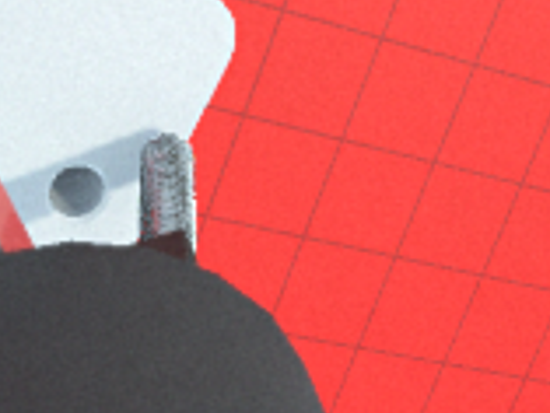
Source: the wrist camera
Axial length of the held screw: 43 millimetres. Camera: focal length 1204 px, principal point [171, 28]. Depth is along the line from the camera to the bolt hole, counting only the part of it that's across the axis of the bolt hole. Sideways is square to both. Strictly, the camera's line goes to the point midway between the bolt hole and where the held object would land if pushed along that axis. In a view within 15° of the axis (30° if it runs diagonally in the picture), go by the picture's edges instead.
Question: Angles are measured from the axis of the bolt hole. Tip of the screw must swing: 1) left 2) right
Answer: 1
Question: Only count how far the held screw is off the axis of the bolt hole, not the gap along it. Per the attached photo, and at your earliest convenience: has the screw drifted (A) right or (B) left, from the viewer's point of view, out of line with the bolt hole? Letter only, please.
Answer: A
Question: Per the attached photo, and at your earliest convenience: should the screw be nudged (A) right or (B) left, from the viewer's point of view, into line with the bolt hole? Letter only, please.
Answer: B
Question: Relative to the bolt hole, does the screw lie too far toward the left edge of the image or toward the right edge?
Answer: It lies too far toward the right edge.
